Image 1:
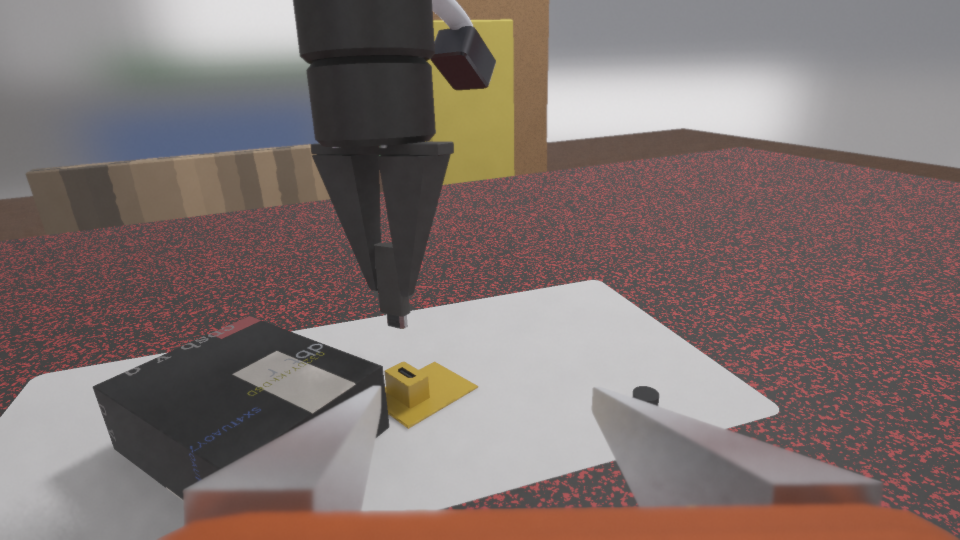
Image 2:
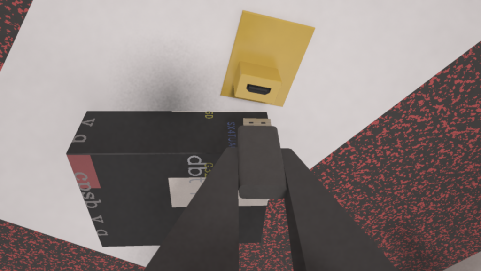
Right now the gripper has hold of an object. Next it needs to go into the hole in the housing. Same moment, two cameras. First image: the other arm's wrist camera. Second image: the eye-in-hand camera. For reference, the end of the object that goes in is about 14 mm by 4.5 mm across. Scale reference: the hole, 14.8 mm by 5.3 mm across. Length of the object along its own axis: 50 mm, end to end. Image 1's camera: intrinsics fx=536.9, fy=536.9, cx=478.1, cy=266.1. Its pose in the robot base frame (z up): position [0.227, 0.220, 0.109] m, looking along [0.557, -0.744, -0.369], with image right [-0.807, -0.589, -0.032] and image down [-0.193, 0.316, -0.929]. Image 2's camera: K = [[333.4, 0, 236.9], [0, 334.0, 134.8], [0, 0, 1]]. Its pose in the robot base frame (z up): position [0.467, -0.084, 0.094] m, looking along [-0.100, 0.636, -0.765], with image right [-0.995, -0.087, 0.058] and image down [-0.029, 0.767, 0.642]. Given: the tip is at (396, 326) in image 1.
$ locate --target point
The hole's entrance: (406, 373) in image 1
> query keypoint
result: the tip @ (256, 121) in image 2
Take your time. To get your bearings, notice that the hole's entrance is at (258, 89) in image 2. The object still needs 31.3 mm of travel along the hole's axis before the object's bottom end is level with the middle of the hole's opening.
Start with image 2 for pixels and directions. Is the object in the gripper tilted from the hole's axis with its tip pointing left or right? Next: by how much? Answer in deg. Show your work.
Tip at (256, 121)
50 mm back along its center line: (262, 191)
If it were straight, that would be at (269, 197)
The difference has a component of 5.3 px left
At about 2.49 px/mm, that's 5.3 / 2.49 = 2.1 mm
Its rear end leans asin(2.1 / 50) = 2° that way, so its tip points right
Final answer: Right, 2 deg
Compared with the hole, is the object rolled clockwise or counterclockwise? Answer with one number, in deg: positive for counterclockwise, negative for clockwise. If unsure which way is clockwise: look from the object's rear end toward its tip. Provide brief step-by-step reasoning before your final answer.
Across its tip, its midline runs from (243, 121) to (270, 122)
Matched to the hole, that would run from (243, 119) to (269, 124)
So it's rolled about 13° counterclockwise
Final answer: 13
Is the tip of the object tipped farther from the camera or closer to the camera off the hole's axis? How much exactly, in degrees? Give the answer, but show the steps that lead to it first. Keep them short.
If it were straight, the object would be seen about 38° from end-on
It's seen about 34° from end-on
Its rear end leans 38 - 34 = 4° closer to the camera, so its tip points farther from the camera
Final answer: Farther, 4 deg
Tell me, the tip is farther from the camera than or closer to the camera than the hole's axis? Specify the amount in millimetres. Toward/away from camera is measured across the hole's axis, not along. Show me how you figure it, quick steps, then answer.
Image 2: tip at (256, 121), hole at (258, 89)
Image 1: tip at (396, 326), hole at (406, 373)
Let g be the gap along the axis, d the offset away from image 2's camera, and s the offset to the right in image 2
s ≈ -4.1 mm
In image 2 it looks 16.0 mm out along the axis: 0.54 g + 0.84 d + 0.02 s = 16.0
In image 1 it looks 28.1 mm out along the axis: 0.85 g - 0.46 d - 0.27 s = 28.1
Solving: g = 31.2 mm, d = -0.9 mm
Final answer: Closer, 0.9 mm
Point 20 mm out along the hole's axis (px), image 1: (403, 344)
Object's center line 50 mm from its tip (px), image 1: (389, 245)
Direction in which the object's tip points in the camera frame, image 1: [0.04, 0.96, 0.28]
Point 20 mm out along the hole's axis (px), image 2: (262, 109)
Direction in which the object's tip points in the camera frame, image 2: [0.00, -0.59, 0.81]
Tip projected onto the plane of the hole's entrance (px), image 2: (251, 89)
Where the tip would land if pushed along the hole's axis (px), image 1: (400, 370)
